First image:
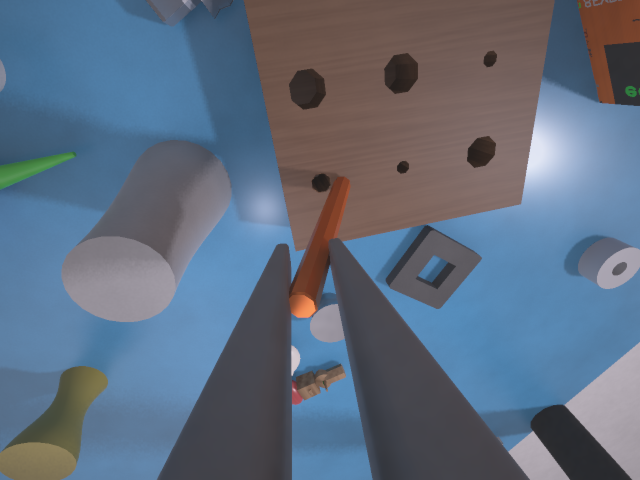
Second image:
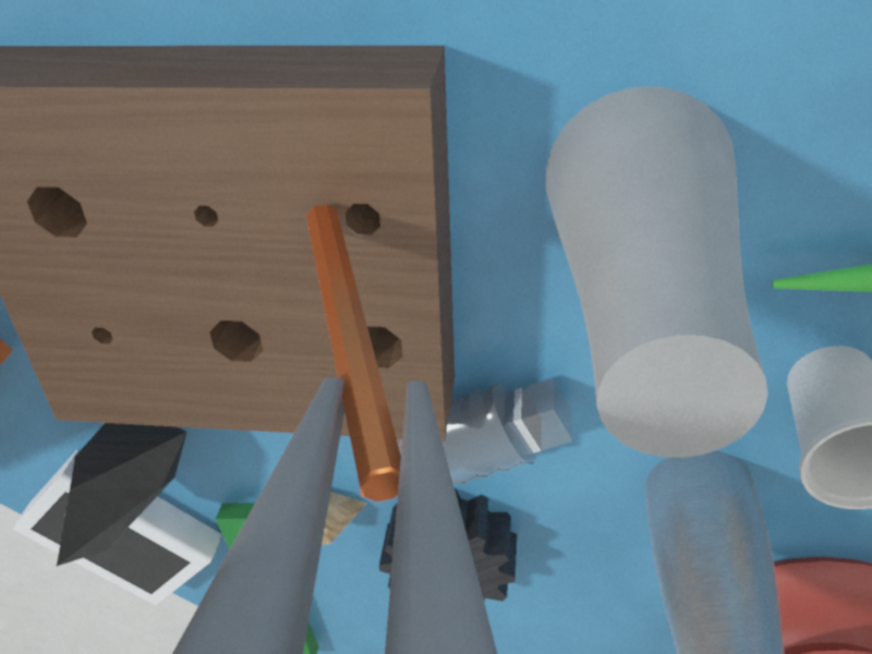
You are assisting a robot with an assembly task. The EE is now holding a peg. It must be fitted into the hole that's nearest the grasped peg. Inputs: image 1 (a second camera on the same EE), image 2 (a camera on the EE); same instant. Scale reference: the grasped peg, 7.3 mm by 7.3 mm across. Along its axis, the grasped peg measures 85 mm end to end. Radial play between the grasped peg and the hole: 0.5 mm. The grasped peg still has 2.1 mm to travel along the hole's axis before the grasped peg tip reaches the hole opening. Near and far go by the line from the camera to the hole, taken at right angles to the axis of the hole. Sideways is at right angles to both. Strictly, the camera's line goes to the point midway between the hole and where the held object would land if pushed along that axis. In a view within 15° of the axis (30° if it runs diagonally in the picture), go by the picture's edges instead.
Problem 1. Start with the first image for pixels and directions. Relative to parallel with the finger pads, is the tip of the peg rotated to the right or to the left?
Right
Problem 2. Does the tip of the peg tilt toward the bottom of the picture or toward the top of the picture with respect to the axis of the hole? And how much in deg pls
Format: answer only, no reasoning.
Up, 2°
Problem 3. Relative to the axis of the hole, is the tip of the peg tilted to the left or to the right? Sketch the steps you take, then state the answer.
Tip at (342, 184)
50 mm back along its center line: (325, 234)
If it were straight, that would be at (378, 230)
The difference has a component of 50.9 px to the left
At about 3.07 px/mm, that's 50.9 / 3.07 = 16.6 mm
Its tail end leans asin(16.6 / 50) = 19° that way, so its tip points to the right
Final answer: Right
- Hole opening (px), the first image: (321, 183)
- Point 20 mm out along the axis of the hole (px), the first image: (329, 197)
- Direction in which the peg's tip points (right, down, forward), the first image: [0.17, -0.47, 0.86]
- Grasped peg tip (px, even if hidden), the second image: (322, 217)
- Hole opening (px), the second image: (362, 220)
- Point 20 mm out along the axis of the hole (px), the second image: (345, 265)
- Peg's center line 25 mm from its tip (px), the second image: (335, 275)
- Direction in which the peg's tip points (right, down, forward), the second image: [-0.22, -0.59, 0.77]
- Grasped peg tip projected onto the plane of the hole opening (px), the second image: (324, 213)
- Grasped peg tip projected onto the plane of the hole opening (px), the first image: (341, 182)
